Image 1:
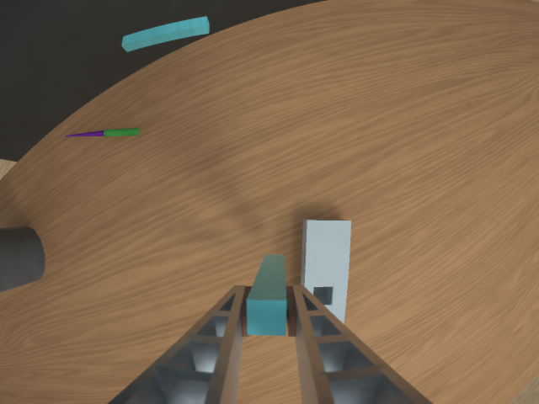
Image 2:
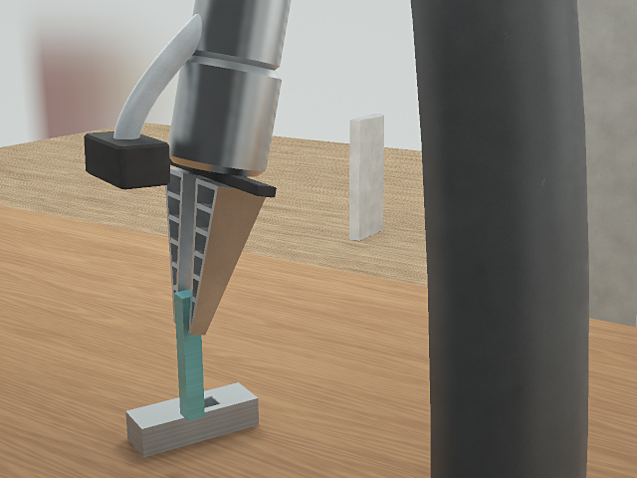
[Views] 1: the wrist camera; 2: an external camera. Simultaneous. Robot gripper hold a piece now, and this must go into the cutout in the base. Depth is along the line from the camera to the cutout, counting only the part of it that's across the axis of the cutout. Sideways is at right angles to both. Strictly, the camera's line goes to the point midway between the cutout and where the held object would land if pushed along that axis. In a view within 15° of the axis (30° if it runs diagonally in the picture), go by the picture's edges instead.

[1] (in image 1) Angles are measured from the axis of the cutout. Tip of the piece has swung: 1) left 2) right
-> 2

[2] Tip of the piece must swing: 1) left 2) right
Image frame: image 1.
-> 1

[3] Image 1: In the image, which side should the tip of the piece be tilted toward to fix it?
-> Left

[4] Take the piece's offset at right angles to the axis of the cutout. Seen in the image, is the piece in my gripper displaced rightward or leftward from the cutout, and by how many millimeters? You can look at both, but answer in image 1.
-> Leftward, 20.9 mm

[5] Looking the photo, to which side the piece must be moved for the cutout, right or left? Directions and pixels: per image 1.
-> Right

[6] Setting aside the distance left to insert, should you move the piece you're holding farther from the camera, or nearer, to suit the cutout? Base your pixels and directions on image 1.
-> Farther

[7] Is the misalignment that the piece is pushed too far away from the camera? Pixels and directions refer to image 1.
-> No

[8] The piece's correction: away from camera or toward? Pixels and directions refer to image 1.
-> Away from the camera.

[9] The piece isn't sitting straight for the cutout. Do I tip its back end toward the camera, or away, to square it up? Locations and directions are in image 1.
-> Away

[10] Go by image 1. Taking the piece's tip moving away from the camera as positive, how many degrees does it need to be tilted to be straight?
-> -2°
